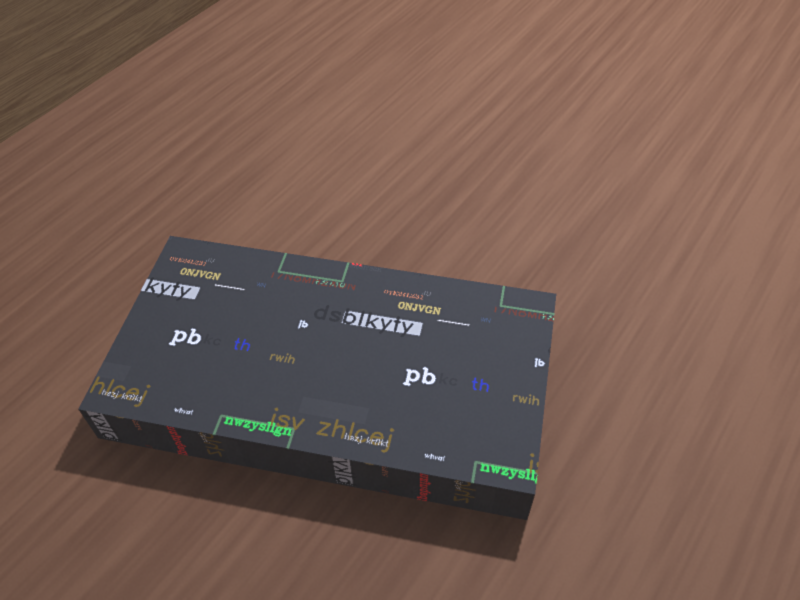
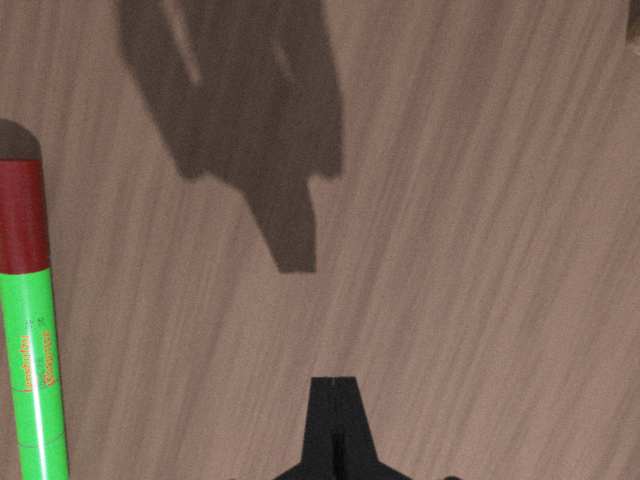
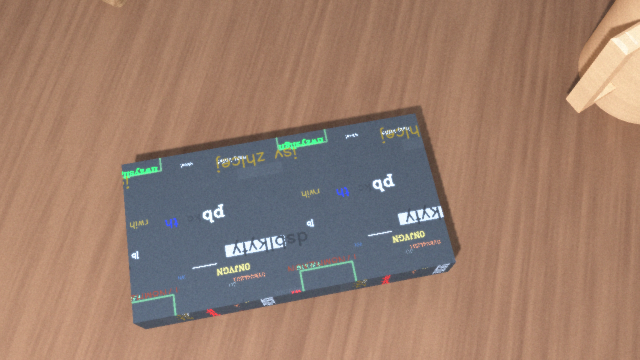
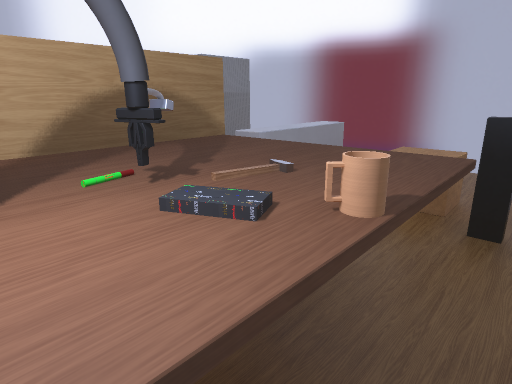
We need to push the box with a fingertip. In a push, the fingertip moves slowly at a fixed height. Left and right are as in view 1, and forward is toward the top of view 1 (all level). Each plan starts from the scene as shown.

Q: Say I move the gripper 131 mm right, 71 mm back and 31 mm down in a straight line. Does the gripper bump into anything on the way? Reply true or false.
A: false

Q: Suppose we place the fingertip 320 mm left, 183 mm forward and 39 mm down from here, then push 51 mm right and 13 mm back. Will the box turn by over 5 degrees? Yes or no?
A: No

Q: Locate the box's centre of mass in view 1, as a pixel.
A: (331, 364)

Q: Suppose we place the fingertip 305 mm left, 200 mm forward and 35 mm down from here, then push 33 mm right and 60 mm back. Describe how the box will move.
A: It slides, and turns counterclockwise by about 10° (seen from above).

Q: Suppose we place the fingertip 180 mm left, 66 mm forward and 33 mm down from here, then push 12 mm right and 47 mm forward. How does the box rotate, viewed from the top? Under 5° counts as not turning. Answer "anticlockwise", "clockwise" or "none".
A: anticlockwise
